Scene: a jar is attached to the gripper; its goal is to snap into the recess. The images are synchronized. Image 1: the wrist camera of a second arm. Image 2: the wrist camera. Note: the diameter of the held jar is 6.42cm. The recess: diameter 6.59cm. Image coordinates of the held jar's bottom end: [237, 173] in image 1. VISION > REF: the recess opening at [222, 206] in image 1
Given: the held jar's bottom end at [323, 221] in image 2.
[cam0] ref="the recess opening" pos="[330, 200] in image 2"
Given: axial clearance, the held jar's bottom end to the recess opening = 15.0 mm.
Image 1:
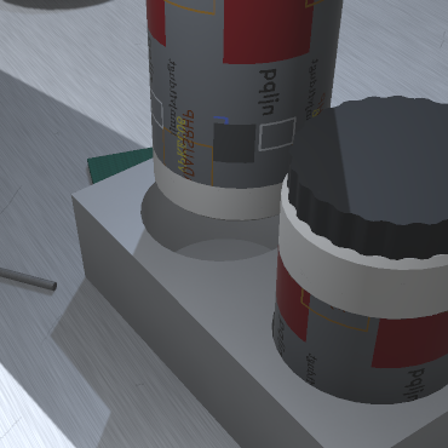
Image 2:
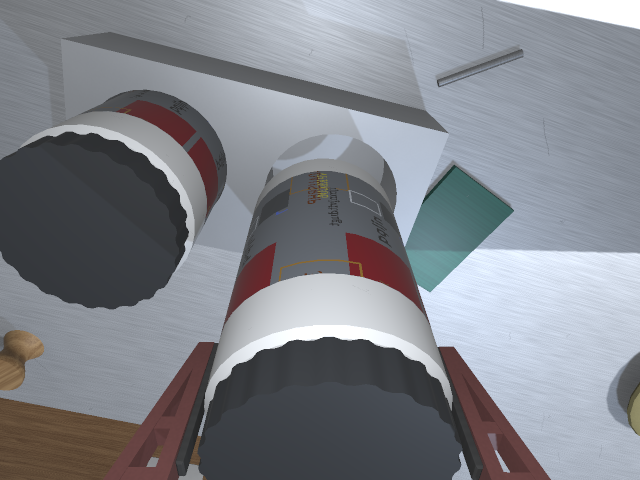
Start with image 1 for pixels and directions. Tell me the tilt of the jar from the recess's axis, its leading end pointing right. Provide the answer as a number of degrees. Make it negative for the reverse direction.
-2
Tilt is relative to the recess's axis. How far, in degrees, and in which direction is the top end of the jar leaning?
2° to the right
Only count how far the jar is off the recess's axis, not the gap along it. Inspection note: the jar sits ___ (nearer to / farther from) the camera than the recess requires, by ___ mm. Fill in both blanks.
Farther from, 0.9 mm
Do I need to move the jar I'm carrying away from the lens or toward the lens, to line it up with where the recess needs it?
I need to move it toward the lens.
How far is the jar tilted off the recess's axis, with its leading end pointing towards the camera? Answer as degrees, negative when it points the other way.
2
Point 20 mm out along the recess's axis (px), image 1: [222, 164]
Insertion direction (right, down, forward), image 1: [0.07, 0.67, 0.74]
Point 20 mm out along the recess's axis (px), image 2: [331, 218]
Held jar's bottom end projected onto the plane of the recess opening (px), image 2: [322, 208]
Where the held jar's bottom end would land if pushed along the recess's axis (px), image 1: [236, 204]
